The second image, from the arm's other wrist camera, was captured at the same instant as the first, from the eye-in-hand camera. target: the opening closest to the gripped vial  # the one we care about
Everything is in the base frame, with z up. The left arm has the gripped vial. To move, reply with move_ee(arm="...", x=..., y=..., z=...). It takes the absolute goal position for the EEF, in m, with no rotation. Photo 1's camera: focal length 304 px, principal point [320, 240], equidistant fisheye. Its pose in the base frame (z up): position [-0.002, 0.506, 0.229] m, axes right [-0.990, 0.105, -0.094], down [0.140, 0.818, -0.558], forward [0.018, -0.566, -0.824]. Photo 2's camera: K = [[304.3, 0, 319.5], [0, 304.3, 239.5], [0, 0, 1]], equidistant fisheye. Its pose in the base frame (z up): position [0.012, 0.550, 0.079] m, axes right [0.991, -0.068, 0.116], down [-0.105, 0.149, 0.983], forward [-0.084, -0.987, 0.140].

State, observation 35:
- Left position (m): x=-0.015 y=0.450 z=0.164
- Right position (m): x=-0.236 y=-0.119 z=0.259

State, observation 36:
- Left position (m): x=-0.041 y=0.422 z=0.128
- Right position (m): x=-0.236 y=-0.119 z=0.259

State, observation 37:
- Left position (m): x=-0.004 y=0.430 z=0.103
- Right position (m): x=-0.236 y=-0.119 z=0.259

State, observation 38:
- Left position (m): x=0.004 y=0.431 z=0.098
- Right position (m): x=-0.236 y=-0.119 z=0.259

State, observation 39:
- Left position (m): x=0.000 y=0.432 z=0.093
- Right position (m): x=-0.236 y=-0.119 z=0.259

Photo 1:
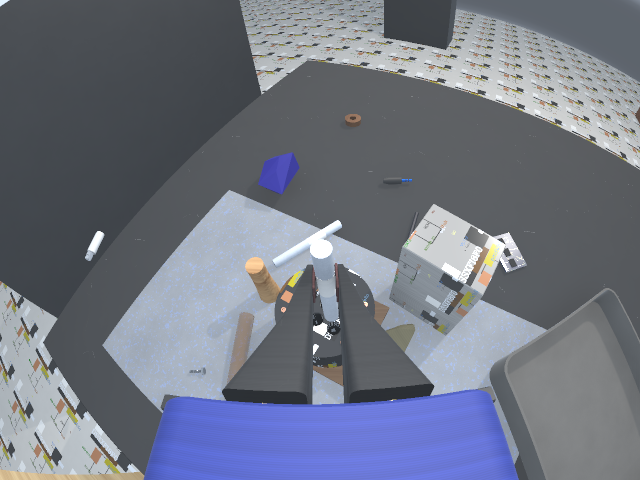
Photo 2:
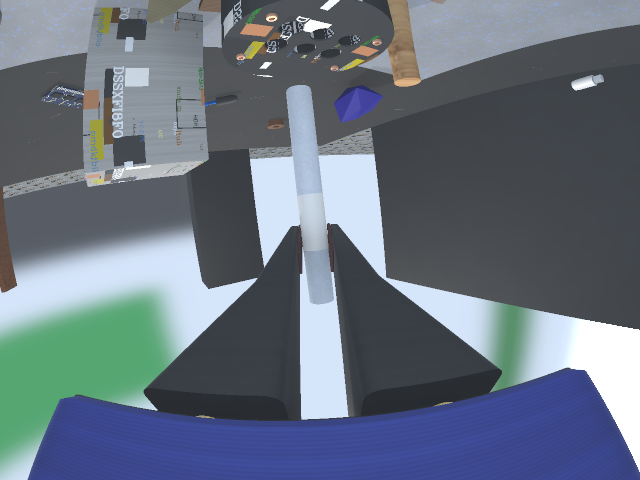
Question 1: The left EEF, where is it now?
x=0.000 y=0.432 z=0.093
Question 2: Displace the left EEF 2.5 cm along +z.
move_ee(arm="left", x=0.000, y=0.432, z=0.118)
